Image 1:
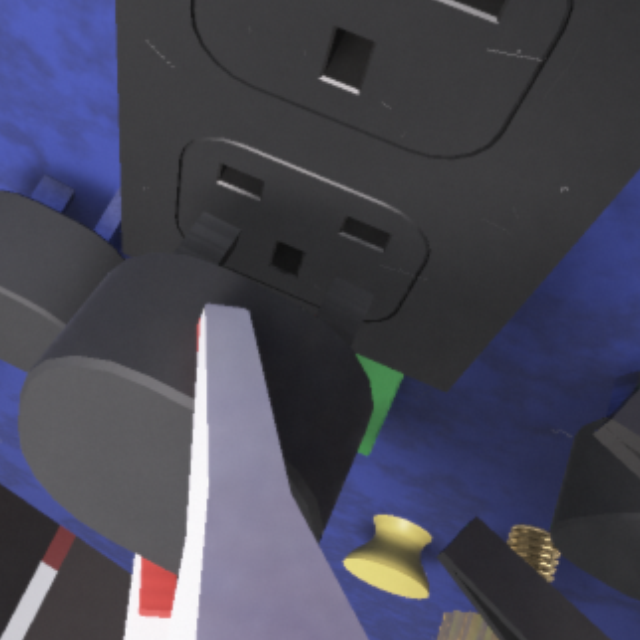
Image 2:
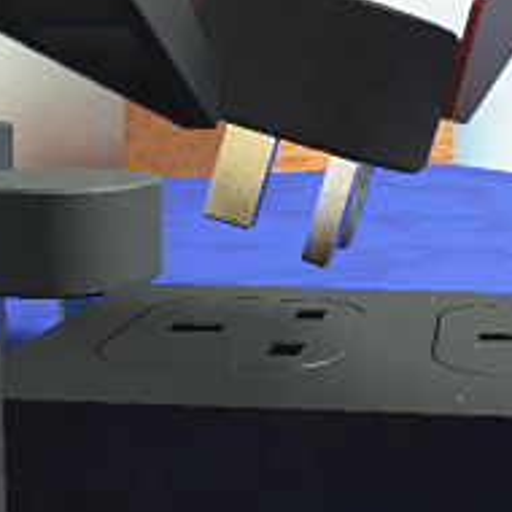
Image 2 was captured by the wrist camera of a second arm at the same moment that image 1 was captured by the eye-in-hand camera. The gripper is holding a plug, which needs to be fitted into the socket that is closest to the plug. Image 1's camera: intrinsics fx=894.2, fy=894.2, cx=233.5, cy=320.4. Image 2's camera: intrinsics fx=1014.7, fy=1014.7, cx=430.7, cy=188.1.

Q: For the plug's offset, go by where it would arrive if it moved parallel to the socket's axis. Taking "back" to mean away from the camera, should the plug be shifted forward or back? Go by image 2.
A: back
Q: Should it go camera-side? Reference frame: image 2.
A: No.
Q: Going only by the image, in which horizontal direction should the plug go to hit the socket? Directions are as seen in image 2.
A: Leftward
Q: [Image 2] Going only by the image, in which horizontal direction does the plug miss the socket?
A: Rightward
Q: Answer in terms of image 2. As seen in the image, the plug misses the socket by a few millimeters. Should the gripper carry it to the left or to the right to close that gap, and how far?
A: To the left, 5.2 mm
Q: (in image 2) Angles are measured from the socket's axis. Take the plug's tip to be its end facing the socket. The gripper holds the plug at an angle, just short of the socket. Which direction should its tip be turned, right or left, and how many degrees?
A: Right, 16 degrees
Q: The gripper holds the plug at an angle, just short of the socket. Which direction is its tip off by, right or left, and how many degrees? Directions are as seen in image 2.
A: Left, 16 degrees
